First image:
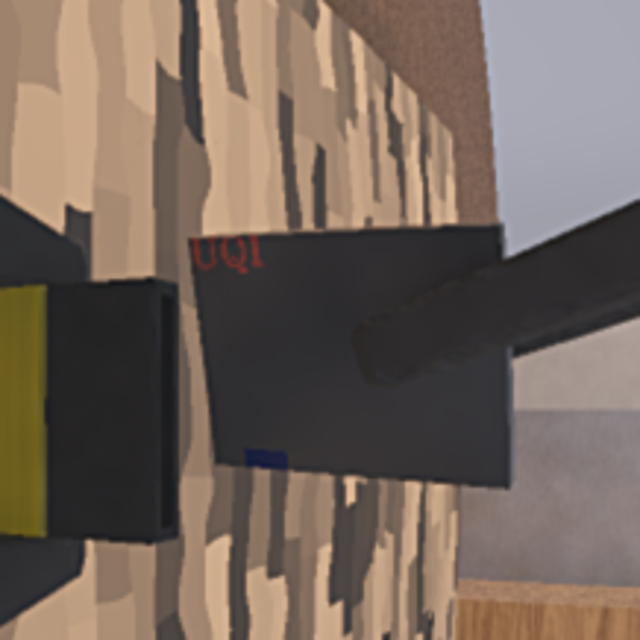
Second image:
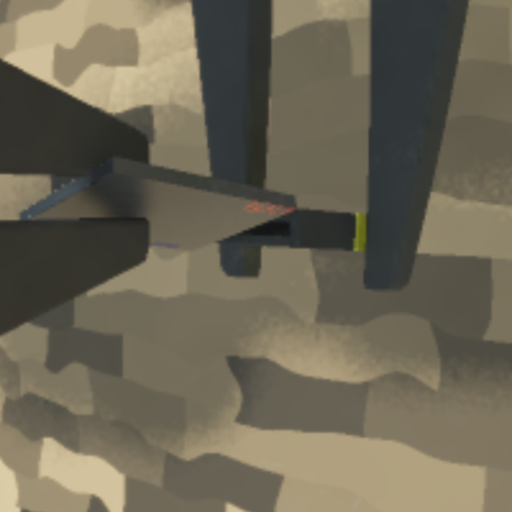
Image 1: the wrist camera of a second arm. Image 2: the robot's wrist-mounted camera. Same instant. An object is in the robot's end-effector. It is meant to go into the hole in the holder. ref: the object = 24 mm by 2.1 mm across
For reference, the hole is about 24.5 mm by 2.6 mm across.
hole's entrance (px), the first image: (168, 411)
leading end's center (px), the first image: (205, 351)
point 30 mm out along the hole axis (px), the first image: (449, 411)
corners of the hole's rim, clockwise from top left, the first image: (161, 293), (173, 296), (173, 525), (161, 528)
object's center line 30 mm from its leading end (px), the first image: (489, 358)
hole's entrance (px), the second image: (234, 226)
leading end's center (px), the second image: (241, 225)
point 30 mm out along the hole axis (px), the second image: (80, 215)
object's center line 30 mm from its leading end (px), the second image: (74, 195)
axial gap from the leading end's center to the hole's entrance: 4 mm
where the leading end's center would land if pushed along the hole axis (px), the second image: (261, 226)
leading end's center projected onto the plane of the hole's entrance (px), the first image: (167, 353)
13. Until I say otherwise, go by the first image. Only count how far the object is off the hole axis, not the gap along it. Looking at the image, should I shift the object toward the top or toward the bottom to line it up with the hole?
Shift it toward the bottom of the image.
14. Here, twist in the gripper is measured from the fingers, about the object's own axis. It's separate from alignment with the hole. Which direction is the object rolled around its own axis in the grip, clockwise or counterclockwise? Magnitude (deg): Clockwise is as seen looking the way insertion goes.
counterclockwise, 17°
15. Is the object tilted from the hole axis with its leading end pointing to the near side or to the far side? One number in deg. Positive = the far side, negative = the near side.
5
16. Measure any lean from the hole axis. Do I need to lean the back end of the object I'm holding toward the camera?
No.
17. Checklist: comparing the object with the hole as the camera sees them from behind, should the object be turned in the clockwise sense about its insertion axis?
Yes
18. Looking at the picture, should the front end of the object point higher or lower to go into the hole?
lower
